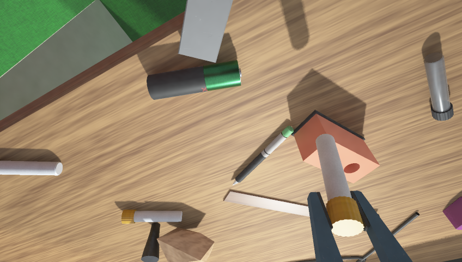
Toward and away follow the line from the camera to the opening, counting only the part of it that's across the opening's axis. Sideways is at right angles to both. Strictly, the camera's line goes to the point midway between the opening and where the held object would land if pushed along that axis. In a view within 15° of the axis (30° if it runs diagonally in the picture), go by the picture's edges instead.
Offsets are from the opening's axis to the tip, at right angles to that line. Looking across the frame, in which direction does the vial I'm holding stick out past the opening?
To the left.
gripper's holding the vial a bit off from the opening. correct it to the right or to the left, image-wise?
to the right
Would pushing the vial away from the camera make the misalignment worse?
No
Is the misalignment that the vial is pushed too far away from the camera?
No
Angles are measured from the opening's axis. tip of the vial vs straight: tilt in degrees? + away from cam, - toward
+8.3°
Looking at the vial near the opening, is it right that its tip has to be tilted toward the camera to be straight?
Yes
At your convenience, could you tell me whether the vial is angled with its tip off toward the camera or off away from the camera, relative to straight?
Away
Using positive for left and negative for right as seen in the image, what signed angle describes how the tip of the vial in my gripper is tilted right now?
-7.3°
